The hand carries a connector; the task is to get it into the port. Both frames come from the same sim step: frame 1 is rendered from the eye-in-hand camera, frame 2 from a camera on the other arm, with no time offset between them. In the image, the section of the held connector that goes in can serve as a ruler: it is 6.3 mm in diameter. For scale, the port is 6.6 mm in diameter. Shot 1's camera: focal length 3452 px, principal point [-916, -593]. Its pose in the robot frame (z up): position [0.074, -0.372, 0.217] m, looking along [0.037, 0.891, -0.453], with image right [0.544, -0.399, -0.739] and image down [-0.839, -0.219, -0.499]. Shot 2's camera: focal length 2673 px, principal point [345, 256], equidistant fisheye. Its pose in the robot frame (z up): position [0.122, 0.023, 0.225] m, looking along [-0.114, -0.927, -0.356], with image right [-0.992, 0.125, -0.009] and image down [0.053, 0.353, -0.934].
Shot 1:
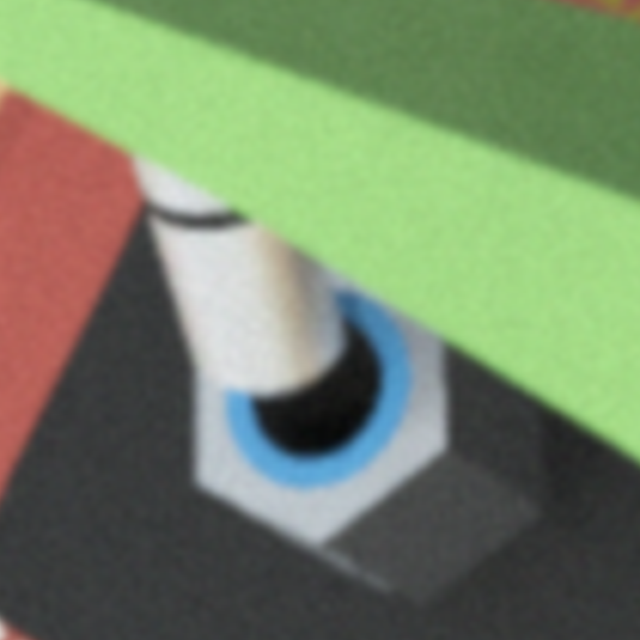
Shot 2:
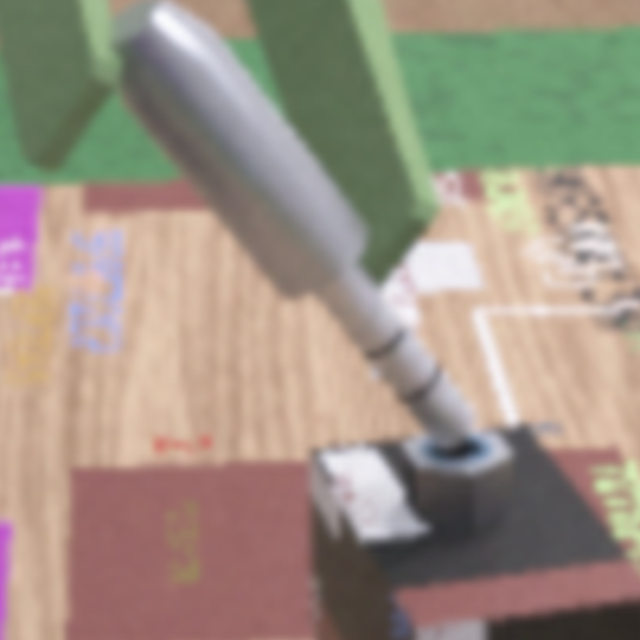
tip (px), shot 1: [274, 362]
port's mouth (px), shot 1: [316, 387]
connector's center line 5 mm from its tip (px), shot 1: [245, 266]
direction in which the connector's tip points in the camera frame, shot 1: [0.34, 0.90, 0.26]
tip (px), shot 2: [458, 433]
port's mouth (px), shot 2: [456, 449]
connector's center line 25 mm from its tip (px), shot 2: [344, 289]
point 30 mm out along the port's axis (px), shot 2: [458, 218]
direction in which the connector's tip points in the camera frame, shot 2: [0.55, 0.70, 0.45]
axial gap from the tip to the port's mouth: 2 mm
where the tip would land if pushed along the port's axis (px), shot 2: [458, 450]
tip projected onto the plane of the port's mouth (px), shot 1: [306, 383]
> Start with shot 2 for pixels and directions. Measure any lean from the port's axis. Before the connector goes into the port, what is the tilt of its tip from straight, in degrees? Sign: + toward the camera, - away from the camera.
-13.2°
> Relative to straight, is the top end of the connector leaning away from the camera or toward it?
It leans 13.2 degrees toward the camera.
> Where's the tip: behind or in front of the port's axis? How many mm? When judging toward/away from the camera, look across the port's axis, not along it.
1 mm in front
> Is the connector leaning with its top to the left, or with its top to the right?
Top to the left
